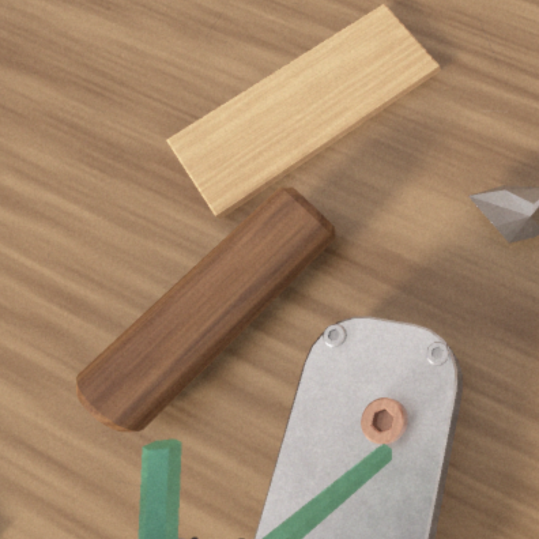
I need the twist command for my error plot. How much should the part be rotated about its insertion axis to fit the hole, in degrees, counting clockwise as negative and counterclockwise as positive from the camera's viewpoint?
-9°
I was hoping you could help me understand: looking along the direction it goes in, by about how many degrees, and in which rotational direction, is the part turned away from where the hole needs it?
9° counterclockwise
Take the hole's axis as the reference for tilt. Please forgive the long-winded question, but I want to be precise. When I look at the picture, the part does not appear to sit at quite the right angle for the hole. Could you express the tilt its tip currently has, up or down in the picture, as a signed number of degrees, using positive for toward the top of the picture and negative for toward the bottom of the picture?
+17°
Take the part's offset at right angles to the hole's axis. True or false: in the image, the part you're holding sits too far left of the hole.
False
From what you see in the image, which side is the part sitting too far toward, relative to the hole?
The right
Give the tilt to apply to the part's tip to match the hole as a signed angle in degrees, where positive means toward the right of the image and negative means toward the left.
-12°
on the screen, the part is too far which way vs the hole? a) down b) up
a
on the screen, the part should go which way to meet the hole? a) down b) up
b
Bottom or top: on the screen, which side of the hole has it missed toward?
bottom
